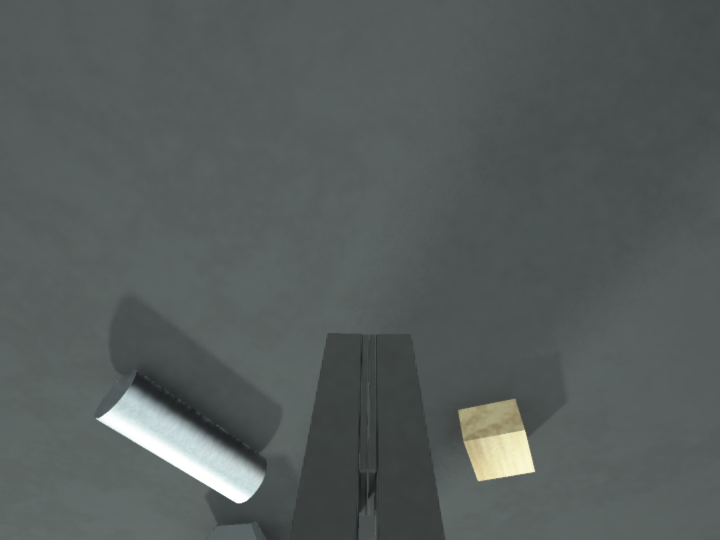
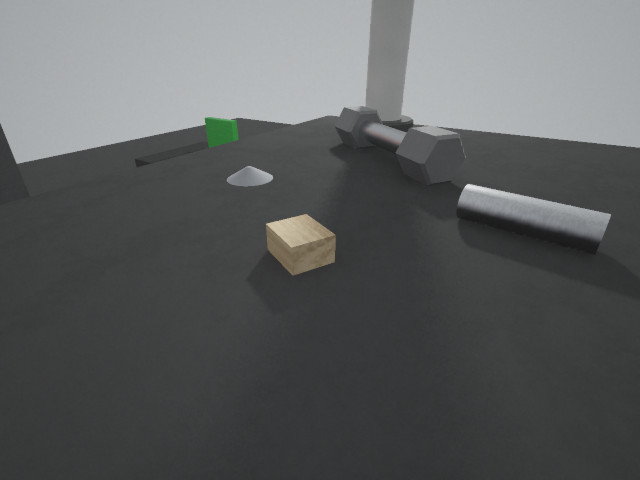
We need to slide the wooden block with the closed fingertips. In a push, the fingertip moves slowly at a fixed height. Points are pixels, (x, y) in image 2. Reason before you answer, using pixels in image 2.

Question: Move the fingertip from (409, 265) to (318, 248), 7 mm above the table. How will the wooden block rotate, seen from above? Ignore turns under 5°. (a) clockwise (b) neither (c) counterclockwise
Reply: Center of mass: (300, 242)
The line of the push goes through the center of mass.
That leaves almost no lever to turn it.
Answer: b
